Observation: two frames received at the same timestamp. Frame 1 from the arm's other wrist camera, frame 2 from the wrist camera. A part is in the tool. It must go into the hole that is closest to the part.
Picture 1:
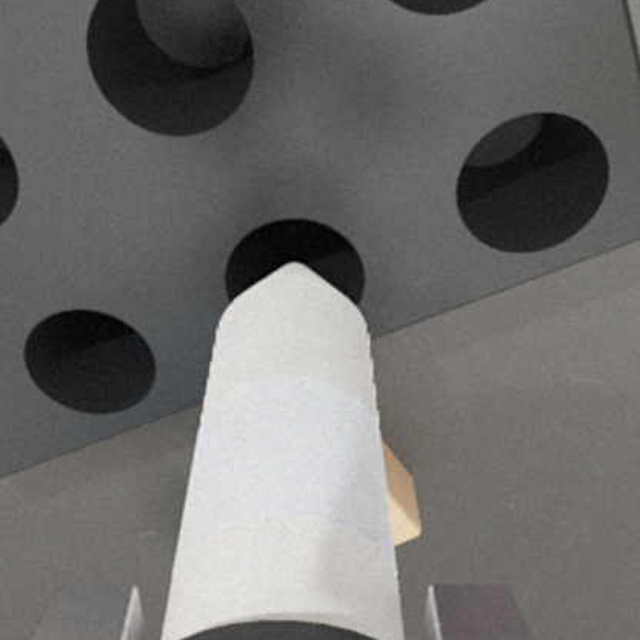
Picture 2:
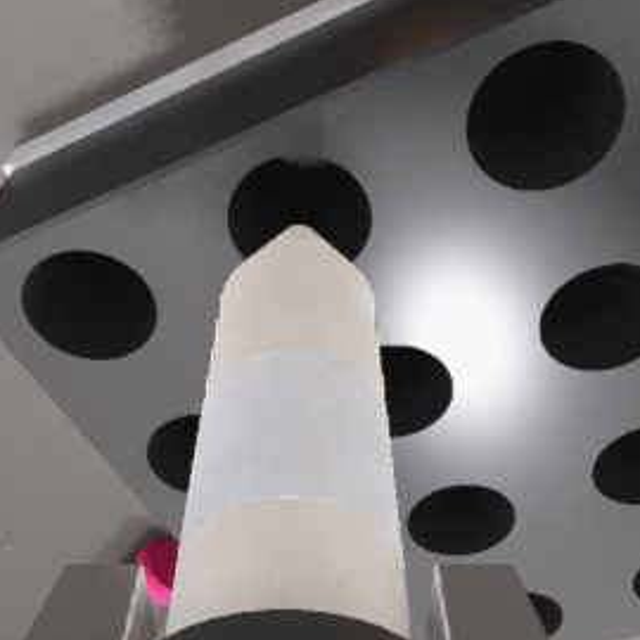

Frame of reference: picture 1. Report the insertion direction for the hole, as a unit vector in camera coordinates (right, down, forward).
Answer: [0.00, -0.56, 0.83]
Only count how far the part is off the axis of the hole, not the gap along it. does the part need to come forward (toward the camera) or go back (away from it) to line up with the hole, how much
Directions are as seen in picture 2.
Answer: forward, 2.6 mm
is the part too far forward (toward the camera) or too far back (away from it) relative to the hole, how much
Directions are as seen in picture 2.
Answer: too far back, 2.6 mm
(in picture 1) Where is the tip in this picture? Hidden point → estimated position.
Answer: (294, 277)
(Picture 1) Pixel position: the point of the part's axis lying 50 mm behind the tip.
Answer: (289, 438)
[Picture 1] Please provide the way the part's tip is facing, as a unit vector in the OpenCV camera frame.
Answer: [0.00, -0.54, 0.84]
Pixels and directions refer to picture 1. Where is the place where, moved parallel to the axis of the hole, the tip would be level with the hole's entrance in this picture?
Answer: (295, 271)
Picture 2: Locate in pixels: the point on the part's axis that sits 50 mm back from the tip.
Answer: (294, 408)
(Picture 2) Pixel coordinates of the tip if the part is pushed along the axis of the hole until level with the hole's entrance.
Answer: (299, 232)
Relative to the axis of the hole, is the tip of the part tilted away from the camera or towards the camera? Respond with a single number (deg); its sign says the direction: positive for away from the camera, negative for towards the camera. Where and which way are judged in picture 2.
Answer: -1.0
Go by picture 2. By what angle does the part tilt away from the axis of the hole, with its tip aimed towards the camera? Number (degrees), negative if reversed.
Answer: 1.0
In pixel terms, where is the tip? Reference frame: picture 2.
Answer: (299, 239)
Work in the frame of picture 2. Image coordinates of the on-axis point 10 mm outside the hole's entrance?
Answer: (298, 246)
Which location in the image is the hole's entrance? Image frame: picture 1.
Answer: (294, 281)
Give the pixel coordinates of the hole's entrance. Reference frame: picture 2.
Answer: (299, 221)
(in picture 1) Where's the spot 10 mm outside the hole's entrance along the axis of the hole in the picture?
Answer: (294, 307)
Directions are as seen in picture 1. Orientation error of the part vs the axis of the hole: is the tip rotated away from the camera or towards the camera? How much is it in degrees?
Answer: away, 1.0 deg
